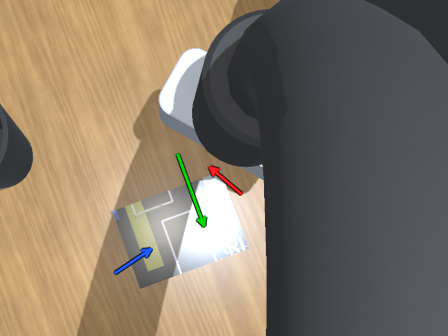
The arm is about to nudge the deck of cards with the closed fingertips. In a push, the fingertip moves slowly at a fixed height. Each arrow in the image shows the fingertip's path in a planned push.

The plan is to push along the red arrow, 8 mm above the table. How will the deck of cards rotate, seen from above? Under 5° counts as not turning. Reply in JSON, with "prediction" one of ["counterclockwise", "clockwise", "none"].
{"prediction": "counterclockwise"}
